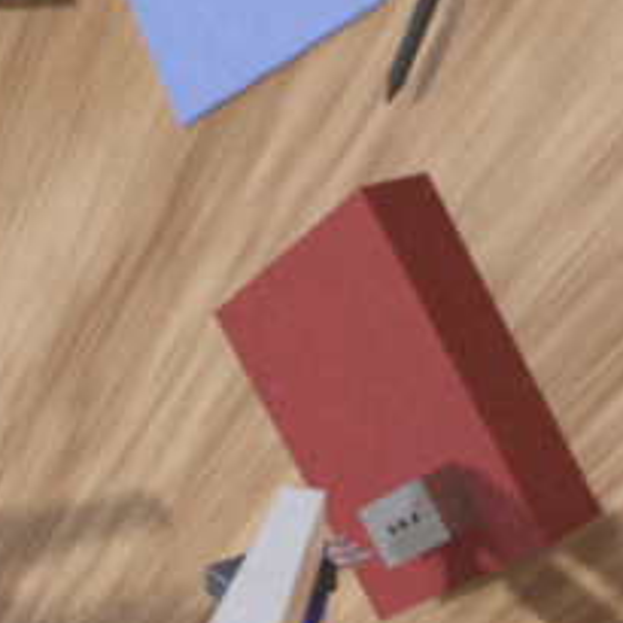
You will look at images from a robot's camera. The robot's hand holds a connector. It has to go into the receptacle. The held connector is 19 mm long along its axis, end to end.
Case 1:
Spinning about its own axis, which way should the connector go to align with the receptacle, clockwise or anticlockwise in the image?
It should go anticlockwise.
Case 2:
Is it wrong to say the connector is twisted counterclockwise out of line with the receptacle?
Yes
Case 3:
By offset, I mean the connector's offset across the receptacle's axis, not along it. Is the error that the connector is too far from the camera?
No
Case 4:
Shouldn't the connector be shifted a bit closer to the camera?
No
